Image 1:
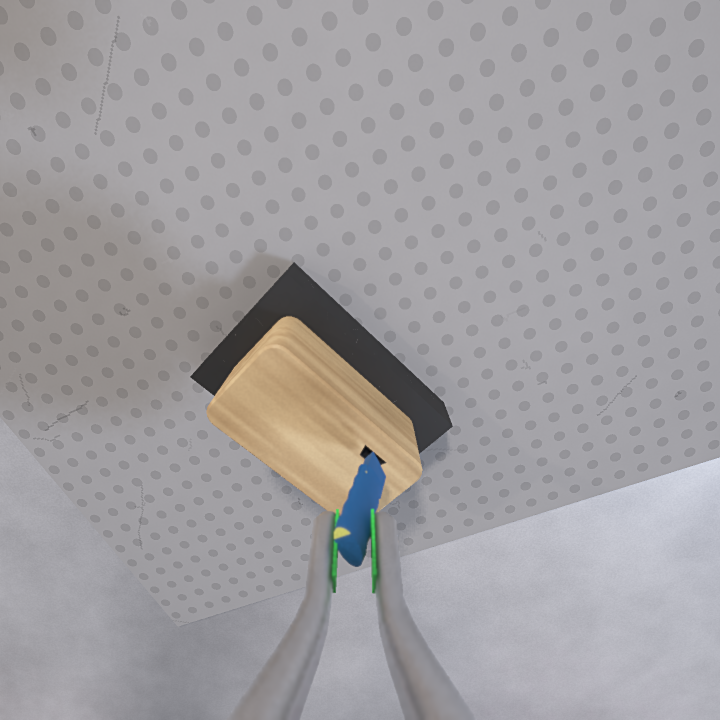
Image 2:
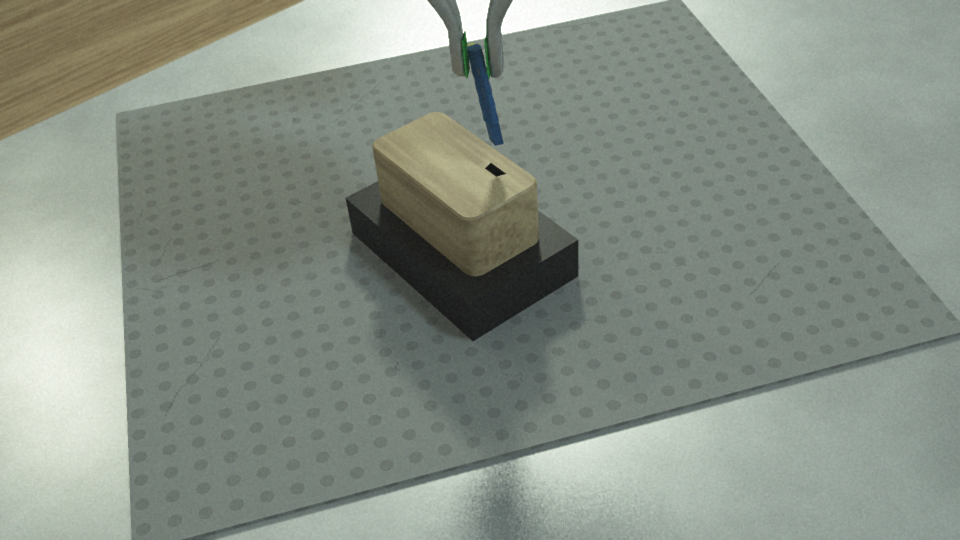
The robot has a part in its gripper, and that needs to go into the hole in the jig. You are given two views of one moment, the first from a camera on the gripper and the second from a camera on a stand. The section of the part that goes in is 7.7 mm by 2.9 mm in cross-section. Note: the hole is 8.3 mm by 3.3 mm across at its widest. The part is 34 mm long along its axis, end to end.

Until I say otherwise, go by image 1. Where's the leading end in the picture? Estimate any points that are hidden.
[375, 465]
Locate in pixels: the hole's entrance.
[371, 457]
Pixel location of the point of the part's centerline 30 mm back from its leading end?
[352, 534]
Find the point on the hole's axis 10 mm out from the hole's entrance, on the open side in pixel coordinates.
[372, 479]
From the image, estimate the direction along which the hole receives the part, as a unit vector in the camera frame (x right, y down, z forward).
[0.00, -0.38, 0.92]
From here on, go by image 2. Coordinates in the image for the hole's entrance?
[494, 170]
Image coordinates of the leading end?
[496, 141]
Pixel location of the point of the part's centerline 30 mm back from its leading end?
[476, 59]
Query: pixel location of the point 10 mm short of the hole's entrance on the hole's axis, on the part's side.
[492, 146]
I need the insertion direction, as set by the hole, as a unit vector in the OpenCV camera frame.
[0.07, 0.73, 0.68]
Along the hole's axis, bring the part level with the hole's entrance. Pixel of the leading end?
[497, 163]
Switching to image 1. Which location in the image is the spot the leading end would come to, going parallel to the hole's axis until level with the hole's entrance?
[374, 445]
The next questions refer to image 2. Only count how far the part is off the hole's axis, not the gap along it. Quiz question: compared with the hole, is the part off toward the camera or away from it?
Away from it
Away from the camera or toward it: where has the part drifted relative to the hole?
Away from it
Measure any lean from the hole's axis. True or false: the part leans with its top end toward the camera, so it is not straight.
False
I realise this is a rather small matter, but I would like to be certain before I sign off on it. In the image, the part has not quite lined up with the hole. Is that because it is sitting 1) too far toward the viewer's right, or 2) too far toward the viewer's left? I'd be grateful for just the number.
1
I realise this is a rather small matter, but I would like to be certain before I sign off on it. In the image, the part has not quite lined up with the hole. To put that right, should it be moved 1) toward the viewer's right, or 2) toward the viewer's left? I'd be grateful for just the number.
2
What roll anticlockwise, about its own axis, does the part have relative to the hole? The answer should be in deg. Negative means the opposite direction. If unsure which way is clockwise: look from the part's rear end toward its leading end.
-18
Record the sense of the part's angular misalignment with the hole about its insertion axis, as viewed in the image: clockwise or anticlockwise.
clockwise
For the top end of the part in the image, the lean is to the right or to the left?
left
